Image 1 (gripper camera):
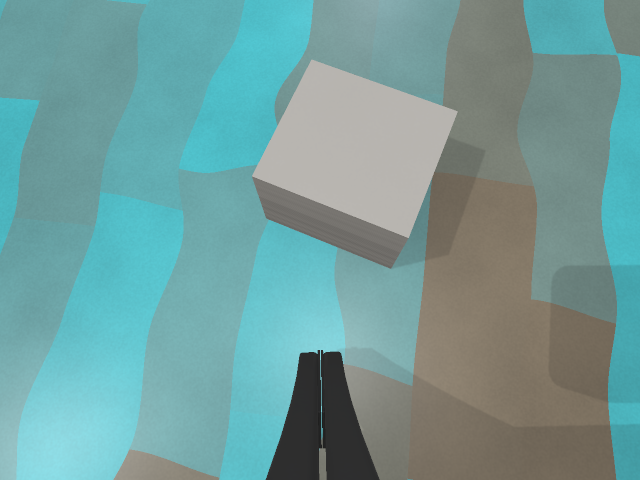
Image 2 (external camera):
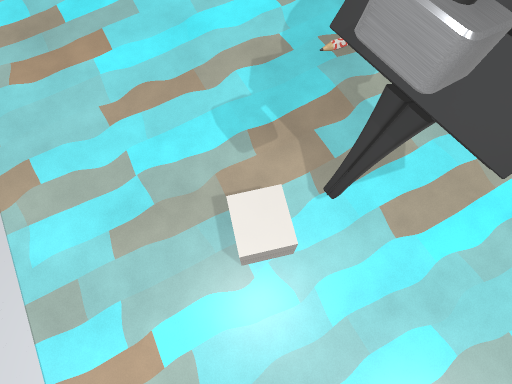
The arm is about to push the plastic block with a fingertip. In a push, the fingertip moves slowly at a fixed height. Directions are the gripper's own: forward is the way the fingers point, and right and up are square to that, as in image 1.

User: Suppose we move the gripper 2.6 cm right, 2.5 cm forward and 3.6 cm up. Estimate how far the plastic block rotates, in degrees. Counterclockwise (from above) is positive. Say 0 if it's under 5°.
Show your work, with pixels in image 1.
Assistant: The push goes from (320, 365) to (407, 206).
In image 1, it goes mostly up.
The center of mass is at (353, 169).
The push's line passes right of the center of mass.
Pushing up, right of the center of mass, turns it counterclockwise.
Answer: 31
